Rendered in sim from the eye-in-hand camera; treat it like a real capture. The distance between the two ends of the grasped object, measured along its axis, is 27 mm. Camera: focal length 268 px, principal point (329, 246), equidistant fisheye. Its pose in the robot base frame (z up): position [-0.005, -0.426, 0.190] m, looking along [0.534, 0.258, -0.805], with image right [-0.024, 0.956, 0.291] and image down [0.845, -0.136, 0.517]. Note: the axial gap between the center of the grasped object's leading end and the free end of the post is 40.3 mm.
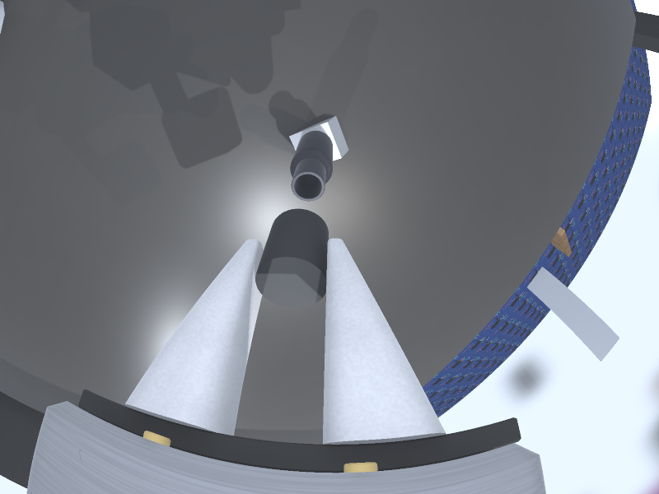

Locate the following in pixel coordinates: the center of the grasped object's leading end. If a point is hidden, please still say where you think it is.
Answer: (299, 233)
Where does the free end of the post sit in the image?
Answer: (308, 186)
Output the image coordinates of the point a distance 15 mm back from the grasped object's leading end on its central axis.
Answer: (295, 259)
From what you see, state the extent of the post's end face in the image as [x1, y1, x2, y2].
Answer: [291, 171, 325, 201]
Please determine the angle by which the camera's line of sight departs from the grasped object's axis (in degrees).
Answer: 35.1
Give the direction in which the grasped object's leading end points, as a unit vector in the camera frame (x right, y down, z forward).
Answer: [0.01, -0.61, 0.80]
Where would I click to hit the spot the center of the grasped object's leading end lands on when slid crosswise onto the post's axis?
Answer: (299, 235)
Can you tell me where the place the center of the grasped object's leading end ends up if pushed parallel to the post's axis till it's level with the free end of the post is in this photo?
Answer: (308, 185)
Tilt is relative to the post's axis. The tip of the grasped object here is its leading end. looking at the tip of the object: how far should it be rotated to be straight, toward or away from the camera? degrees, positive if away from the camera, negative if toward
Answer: -2.1°
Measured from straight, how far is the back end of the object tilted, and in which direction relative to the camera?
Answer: 2.1°, toward the camera
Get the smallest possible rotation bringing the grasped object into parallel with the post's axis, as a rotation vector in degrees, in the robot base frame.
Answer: [0, 2, 1]
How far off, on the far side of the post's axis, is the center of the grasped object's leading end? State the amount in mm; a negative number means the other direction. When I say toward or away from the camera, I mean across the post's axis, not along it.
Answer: -1
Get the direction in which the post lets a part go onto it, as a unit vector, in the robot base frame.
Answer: [-0.13, 0.30, -0.95]
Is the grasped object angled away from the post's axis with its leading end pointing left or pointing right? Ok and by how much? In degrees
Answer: 0.4 deg right
